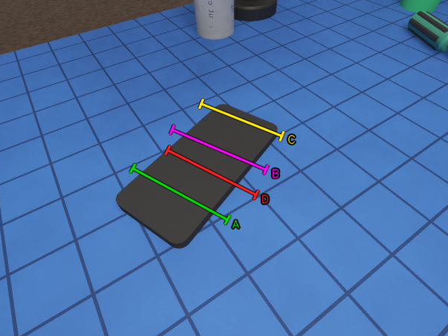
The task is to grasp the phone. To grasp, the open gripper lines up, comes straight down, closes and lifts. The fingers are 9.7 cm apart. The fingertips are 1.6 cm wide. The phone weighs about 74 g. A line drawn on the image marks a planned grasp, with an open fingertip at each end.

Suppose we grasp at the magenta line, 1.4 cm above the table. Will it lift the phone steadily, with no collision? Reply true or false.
false
